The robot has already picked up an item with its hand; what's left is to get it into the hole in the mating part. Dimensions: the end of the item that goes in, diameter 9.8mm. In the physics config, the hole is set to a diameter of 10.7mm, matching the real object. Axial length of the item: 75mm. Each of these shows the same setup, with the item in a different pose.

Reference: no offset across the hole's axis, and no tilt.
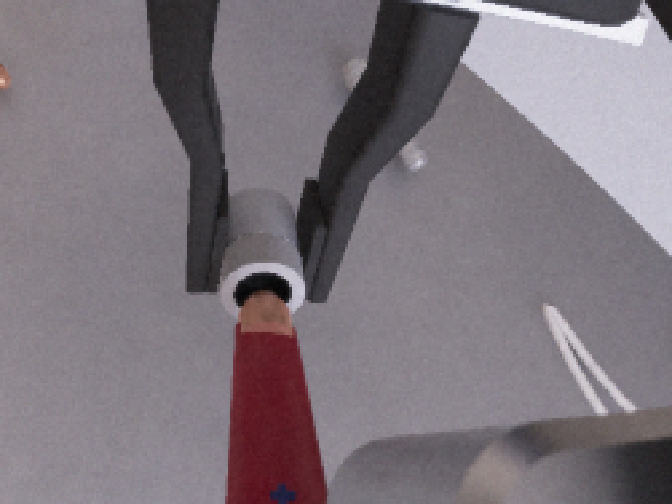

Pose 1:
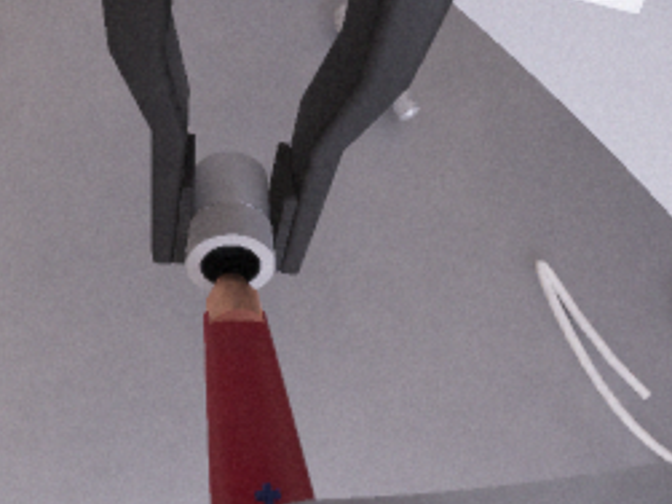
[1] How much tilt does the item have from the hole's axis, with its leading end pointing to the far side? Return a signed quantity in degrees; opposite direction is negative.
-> 0
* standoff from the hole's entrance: 1.5 mm

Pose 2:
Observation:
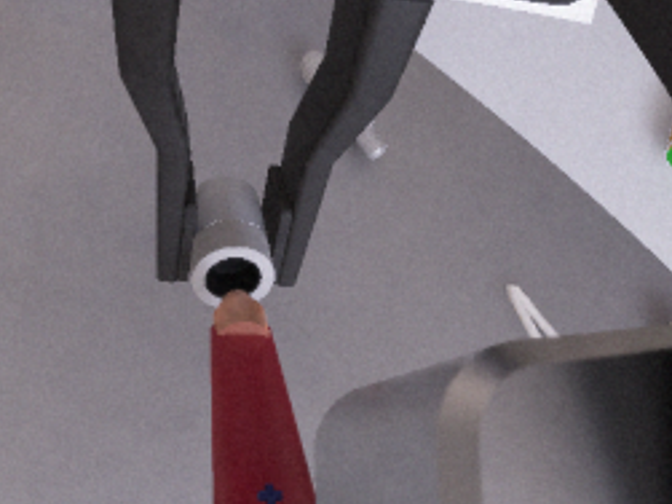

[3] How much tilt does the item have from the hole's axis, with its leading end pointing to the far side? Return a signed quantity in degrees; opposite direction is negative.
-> 0
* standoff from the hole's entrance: 5.9 mm

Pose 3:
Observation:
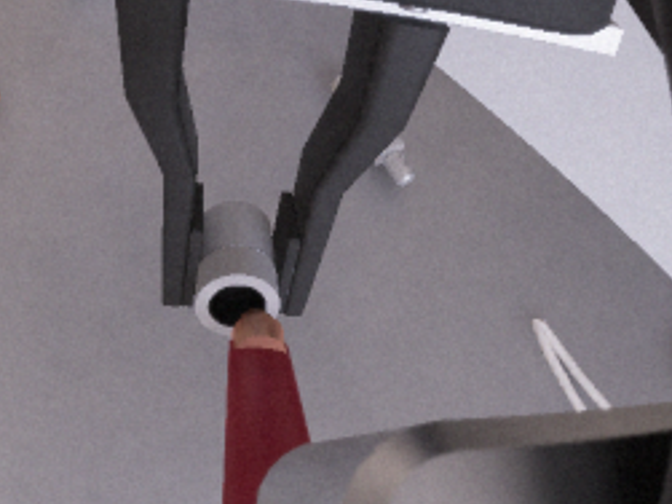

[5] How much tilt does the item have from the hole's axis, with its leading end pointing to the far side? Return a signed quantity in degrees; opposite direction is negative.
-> 4
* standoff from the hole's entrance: 0.3 mm

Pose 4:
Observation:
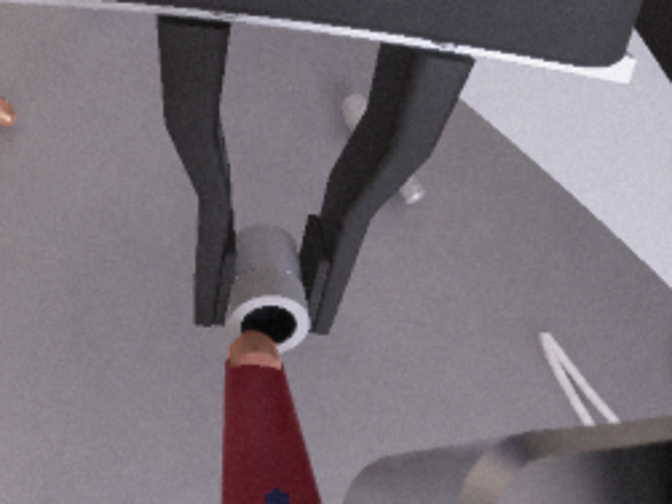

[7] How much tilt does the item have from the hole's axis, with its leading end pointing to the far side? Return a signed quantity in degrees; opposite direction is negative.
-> 9
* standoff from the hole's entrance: 1.8 mm

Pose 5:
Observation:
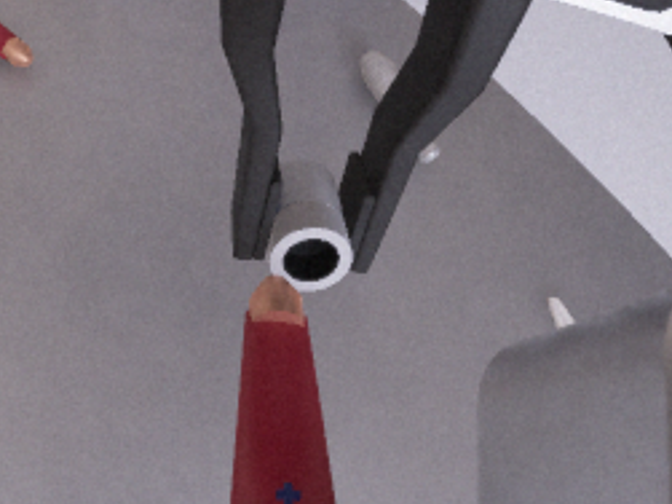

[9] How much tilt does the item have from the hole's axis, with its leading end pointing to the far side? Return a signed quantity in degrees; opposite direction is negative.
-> -4
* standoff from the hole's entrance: 7.4 mm

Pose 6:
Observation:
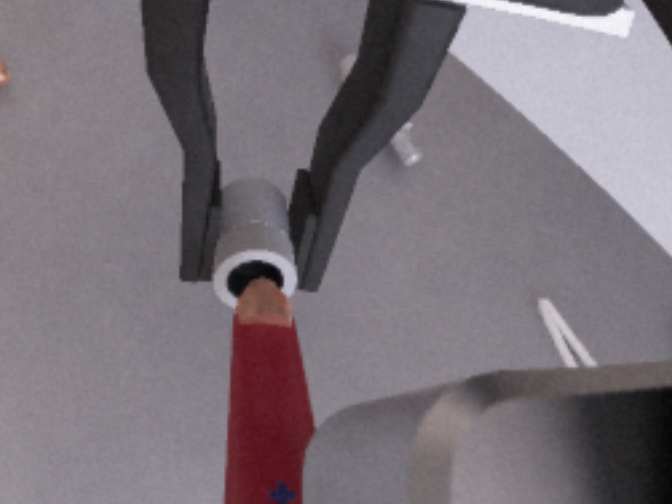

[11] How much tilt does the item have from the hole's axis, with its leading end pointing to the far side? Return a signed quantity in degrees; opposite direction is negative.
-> -3
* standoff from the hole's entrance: 4.8 mm
